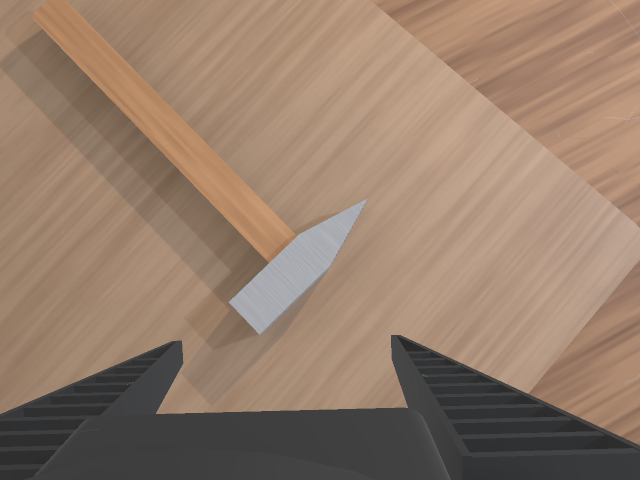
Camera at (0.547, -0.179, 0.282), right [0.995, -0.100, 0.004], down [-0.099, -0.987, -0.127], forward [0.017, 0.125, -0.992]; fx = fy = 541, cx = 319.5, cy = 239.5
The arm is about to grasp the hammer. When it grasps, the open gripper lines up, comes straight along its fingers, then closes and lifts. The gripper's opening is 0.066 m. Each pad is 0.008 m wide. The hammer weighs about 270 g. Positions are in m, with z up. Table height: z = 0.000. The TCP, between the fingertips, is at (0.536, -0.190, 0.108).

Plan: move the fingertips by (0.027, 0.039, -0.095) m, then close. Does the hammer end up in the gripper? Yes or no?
No

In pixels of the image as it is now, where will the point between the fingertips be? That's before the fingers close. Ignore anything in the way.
(344, 250)

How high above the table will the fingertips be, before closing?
0.013 m

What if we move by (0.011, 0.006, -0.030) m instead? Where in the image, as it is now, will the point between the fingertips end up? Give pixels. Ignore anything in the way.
(320, 324)

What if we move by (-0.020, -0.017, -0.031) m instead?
(243, 395)
